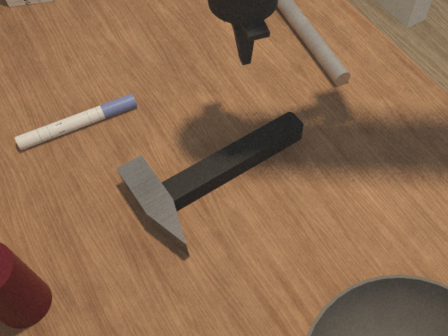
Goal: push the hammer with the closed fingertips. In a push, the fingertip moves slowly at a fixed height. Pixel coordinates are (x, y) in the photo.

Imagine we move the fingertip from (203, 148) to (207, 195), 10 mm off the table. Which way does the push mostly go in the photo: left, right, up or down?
down

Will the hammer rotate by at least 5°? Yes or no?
Yes
